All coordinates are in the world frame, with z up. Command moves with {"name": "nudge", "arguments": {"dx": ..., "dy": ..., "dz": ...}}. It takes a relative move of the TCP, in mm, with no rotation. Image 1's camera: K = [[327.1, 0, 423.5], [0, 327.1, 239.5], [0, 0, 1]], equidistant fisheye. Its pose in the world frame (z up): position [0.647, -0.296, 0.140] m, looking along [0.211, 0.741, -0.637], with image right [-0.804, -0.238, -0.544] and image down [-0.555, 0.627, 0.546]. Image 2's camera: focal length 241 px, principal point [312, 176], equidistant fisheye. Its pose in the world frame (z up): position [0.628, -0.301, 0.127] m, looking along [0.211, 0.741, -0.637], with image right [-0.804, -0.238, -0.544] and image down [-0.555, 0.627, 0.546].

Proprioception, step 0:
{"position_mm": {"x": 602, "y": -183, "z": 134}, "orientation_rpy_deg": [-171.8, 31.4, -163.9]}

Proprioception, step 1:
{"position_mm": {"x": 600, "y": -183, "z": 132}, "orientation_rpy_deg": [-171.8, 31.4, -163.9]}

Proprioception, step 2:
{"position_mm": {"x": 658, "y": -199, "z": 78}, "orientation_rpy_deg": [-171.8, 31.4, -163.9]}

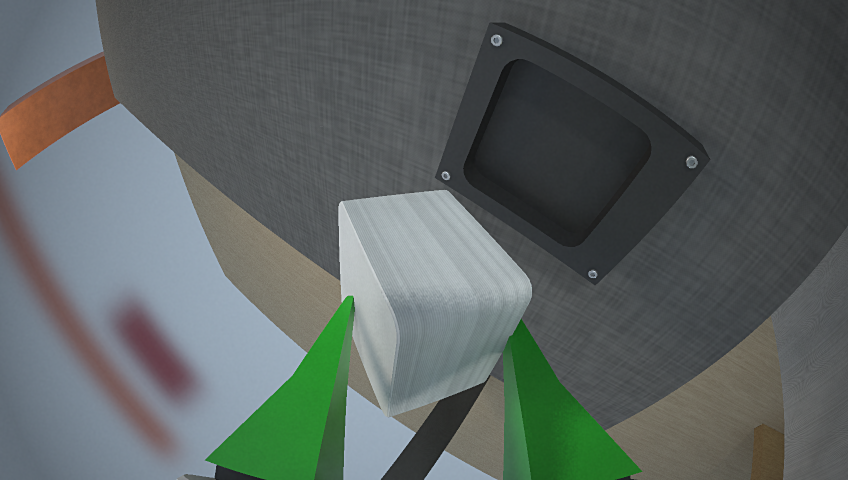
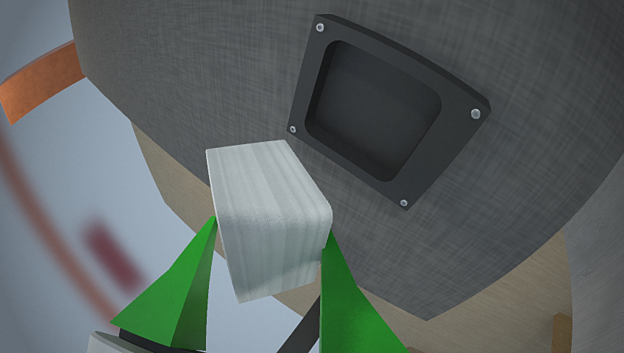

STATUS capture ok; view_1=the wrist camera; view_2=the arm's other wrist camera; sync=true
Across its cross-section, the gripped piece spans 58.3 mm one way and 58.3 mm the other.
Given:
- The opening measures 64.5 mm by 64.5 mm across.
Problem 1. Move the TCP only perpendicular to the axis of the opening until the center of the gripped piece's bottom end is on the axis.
{"name": "nudge", "arguments": {"dx": 0, "dy": -41, "dz": 0}}
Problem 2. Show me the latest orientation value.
[-171.8, 31.4, -163.9]
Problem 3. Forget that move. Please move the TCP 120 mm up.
{"name": "nudge", "arguments": {"dx": 0, "dy": 0, "dz": 120}}
